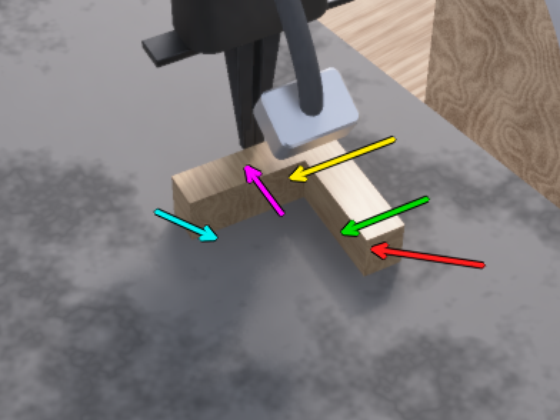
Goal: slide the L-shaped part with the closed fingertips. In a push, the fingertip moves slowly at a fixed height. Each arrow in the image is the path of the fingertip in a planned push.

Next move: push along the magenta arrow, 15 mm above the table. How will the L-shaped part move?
It slides, and turns clockwise by about 10° (seen from above).
